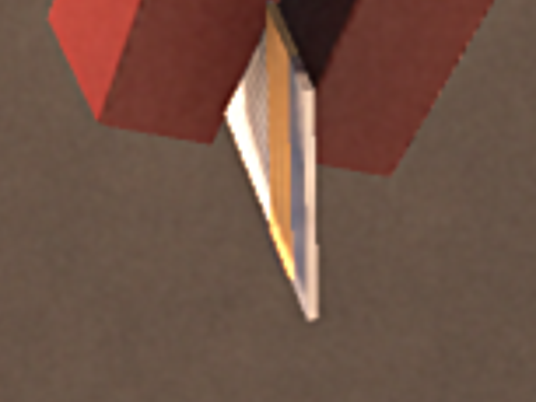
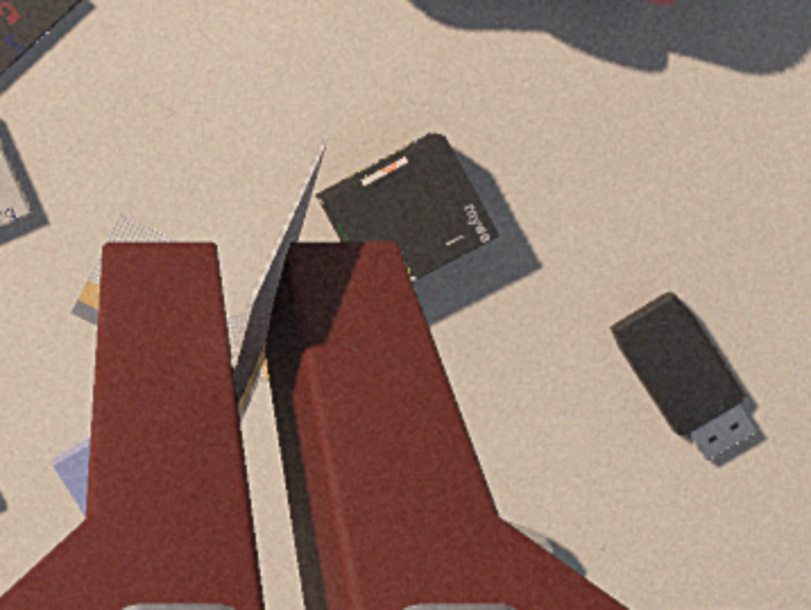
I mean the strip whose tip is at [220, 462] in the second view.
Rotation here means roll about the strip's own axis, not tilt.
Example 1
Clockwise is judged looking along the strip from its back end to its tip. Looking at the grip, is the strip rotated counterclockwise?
no
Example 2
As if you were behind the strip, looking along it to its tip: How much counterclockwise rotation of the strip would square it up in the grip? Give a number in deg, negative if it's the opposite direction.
24
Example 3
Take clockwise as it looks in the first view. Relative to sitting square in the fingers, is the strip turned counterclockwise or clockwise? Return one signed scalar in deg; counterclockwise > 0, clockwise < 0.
24
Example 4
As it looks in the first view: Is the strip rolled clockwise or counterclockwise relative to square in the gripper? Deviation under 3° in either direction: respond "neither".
counterclockwise
